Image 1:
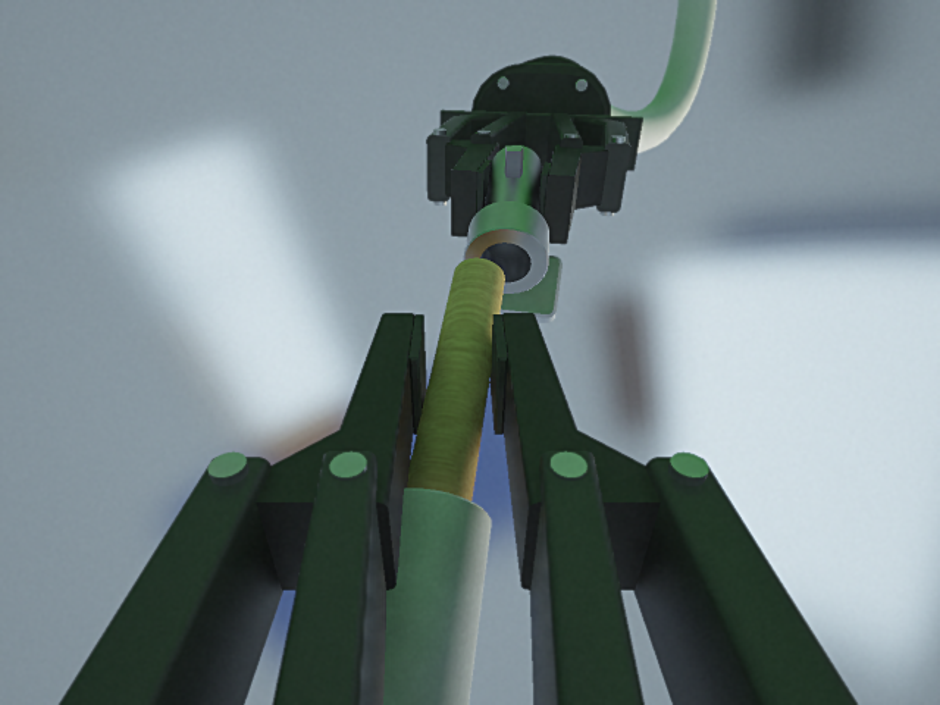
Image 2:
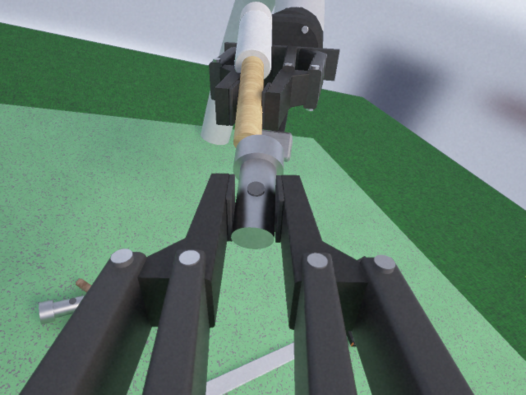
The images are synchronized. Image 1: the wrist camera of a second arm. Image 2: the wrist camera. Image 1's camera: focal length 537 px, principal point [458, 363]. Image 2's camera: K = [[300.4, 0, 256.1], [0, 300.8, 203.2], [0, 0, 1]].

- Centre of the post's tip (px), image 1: [479, 277]
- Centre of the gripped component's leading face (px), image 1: [505, 263]
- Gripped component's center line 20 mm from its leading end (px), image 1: [511, 213]
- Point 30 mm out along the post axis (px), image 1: [494, 197]
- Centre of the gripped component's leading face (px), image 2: [259, 153]
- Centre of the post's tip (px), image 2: [247, 143]
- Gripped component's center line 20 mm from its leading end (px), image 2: [256, 189]
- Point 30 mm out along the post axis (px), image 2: [243, 200]
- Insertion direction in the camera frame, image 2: [0.03, -0.83, 0.55]
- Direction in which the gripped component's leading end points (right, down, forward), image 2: [0.06, -0.80, 0.60]
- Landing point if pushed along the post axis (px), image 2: [260, 143]
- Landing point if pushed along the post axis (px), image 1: [502, 280]
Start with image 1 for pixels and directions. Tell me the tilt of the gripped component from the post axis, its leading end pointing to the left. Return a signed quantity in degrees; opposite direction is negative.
-1
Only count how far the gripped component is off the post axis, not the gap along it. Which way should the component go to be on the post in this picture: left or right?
left
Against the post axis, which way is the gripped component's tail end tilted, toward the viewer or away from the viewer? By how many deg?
3 degrees away
